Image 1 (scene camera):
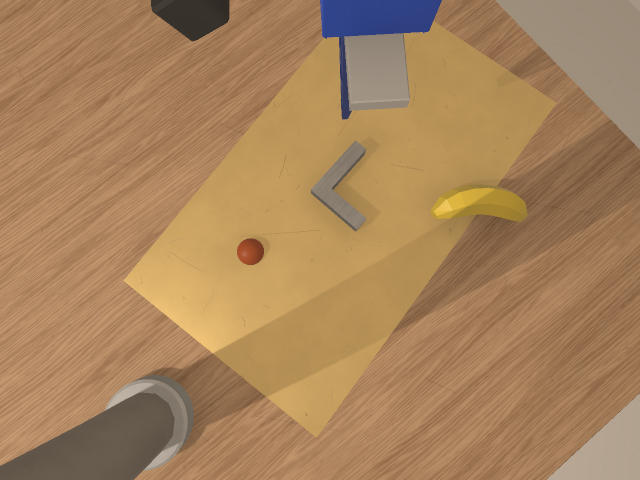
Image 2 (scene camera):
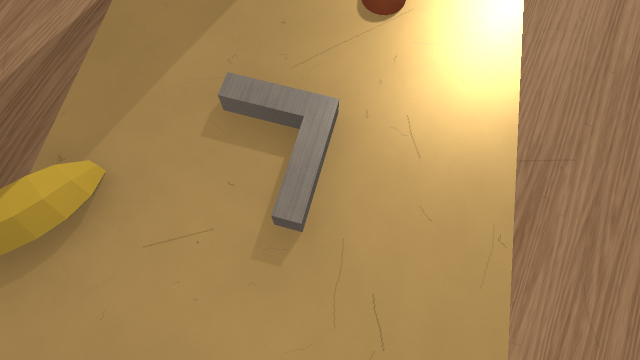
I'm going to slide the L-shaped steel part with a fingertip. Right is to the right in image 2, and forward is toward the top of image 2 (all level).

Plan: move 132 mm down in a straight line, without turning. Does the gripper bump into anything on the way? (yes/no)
no
